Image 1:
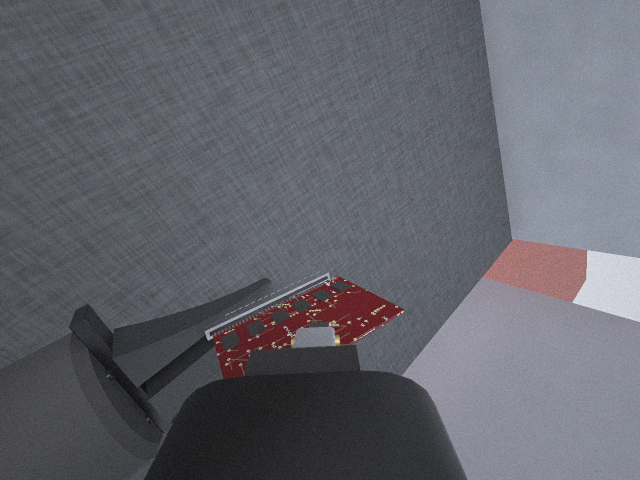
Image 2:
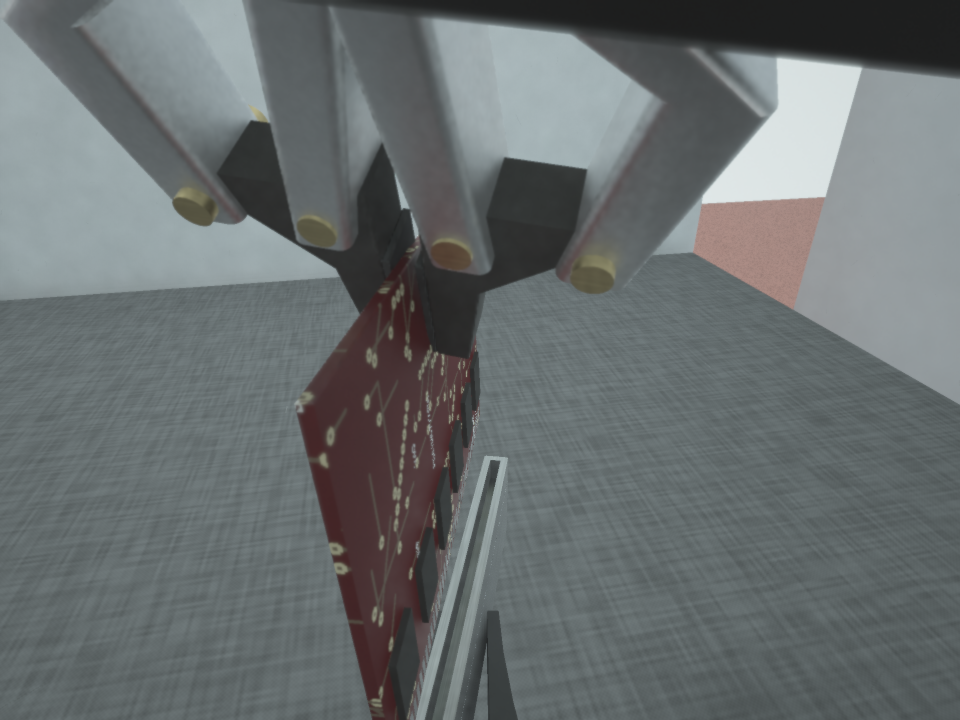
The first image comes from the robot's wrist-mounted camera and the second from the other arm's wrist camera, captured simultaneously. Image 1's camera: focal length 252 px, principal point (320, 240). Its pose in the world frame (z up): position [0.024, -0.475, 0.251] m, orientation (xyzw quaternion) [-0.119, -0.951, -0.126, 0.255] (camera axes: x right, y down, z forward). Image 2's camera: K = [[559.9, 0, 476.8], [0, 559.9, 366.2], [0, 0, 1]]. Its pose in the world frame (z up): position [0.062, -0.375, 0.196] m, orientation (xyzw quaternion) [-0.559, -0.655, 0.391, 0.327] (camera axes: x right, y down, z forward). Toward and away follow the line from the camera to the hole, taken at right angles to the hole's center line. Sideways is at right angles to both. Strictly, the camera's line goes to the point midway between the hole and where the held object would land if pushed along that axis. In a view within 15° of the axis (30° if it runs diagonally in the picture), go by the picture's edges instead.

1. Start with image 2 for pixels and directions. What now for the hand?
Swing the held part's rear end 2.3° right and 5.3° farther from the camera, pivoting on its leading end. Move the held part 3.2 mm right and 0.8 mm closer to the camera. Then push it straight in.
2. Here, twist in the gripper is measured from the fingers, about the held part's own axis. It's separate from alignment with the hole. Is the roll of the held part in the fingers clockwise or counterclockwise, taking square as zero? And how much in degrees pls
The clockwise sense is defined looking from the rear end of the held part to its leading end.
4.9° counterclockwise
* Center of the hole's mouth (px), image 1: (276, 301)
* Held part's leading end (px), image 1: (282, 302)
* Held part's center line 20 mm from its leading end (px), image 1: (294, 315)
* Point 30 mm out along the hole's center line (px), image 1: (299, 320)
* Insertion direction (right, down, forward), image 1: [-0.58, -0.14, 0.81]
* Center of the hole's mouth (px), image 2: (467, 579)
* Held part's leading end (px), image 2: (449, 540)
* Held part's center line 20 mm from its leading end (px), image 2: (442, 461)
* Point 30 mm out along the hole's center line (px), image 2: (464, 453)
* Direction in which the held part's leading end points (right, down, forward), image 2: [0.04, 0.87, 0.50]
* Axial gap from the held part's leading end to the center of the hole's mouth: 9.4 mm
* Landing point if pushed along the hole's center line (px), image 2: (451, 577)
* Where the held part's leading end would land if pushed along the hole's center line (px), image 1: (275, 297)
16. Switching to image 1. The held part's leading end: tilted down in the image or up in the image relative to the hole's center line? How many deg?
4.2° up
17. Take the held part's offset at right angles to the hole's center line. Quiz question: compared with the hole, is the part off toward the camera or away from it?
Toward it
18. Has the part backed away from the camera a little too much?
No
